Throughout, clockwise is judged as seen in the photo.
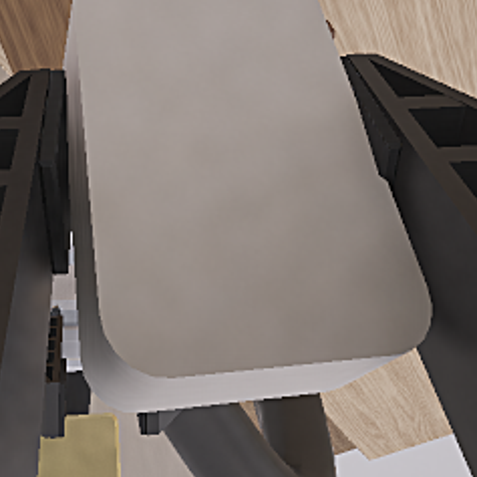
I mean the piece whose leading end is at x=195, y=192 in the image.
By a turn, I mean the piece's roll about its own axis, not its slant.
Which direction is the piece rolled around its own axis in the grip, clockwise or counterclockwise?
Counterclockwise

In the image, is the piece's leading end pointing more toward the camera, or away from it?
Away
